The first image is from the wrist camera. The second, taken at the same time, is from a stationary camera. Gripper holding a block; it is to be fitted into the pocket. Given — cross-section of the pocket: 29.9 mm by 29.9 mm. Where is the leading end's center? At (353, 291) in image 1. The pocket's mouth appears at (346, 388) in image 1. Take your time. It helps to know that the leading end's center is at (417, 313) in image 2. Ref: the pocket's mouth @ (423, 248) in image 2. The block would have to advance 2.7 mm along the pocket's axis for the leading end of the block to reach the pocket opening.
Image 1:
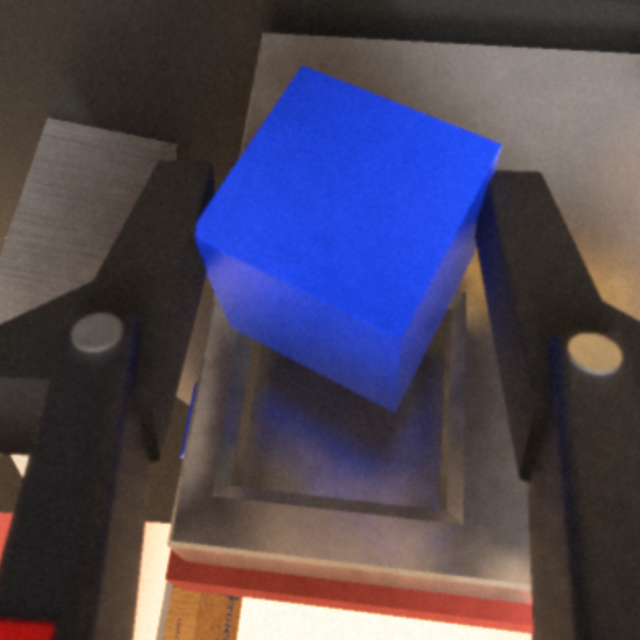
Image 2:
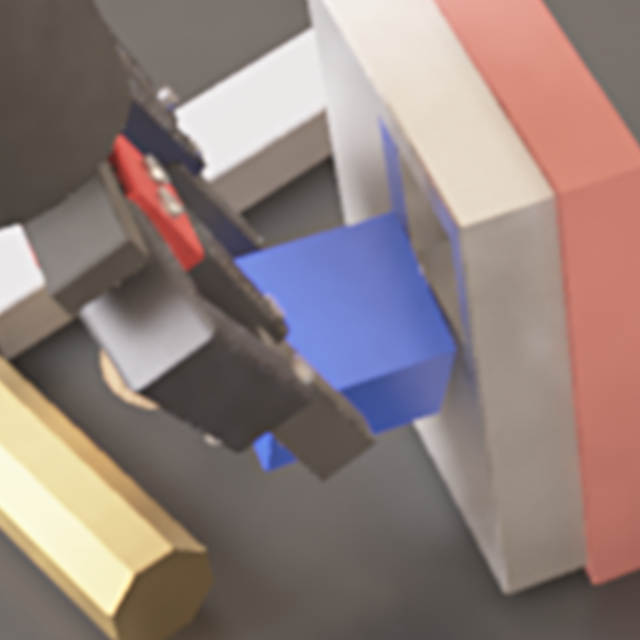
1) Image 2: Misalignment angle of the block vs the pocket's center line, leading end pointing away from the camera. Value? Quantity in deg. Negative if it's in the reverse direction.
3

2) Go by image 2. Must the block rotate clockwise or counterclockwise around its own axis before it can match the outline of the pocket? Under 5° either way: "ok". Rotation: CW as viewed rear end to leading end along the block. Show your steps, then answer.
Across its leading end, its midline runs from (388, 246) to (447, 382)
Matched to the pocket, that would run from (387, 264) to (448, 364)
So it's rolled about 23° clockwise
=> counterclockwise

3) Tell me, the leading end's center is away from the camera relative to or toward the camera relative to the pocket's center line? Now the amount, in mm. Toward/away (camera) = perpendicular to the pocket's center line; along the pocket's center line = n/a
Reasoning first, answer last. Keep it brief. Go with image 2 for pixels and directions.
Image 2: leading end at (417, 313), pocket at (423, 248)
Image 1: leading end at (353, 291), pocket at (346, 388)
Let g be the gap along the axis, d the offset away from image 2's camera, and s the offset downward in image 2
s ≈ 10.2 mm
In image 2 it looks 4.5 mm out along the axis: 0.98 g + 0.19 d = 4.5
In image 1 it looks 0.9 mm across the axis (right is positive): 0.76 d - 0.65 s = 0.9
Solving: g = 2.7 mm, d = 9.9 mm
=> 9.9 mm away

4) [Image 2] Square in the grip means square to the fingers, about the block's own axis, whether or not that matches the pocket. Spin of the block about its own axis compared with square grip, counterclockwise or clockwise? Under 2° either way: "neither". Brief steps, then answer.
Across its leading end, its midline runs from (388, 246) to (447, 382)
Square in the fingers, that would run from (388, 267) to (448, 361)
So it's rolled about 26° clockwise
=> clockwise

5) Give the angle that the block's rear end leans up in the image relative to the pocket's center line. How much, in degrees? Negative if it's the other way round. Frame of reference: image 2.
1

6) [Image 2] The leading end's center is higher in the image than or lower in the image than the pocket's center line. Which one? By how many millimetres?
10.2 mm lower

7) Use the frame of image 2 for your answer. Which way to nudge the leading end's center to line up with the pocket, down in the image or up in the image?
up
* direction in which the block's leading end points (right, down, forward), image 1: [0.08, 0.47, 0.88]
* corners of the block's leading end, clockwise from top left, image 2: (395, 210), (456, 349), (439, 413), (381, 279)
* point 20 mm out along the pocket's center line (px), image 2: (310, 285)
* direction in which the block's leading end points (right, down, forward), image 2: [0.89, -0.31, 0.33]
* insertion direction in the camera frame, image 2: [0.90, -0.32, 0.28]
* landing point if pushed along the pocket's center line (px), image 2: (432, 308)
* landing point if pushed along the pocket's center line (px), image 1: (353, 298)
